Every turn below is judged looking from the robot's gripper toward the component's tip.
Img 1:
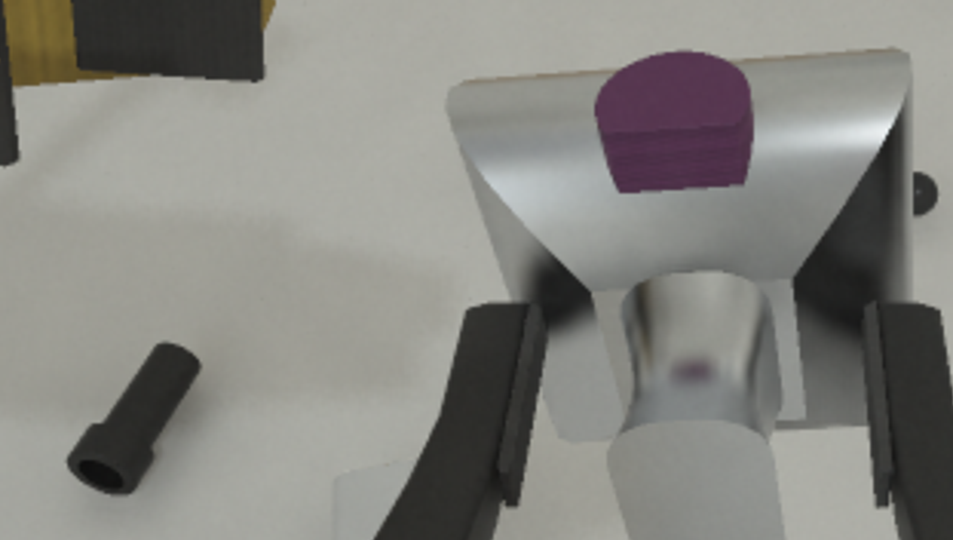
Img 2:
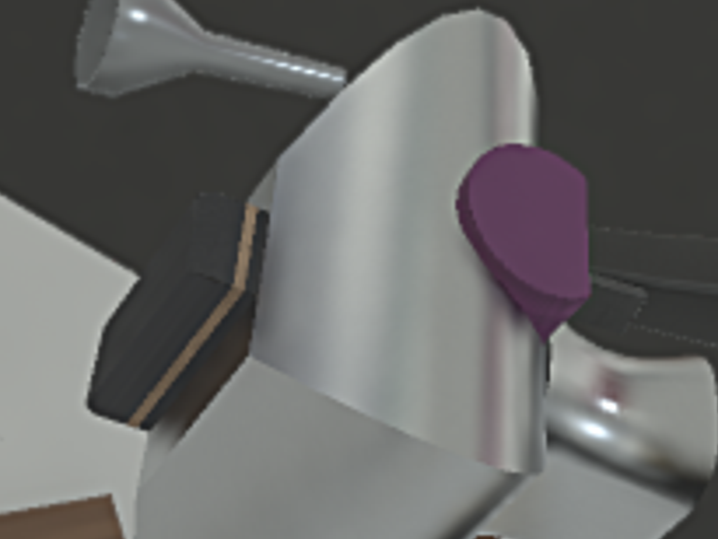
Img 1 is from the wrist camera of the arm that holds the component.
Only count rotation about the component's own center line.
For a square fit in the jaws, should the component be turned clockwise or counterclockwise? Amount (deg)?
Clockwise, 5°
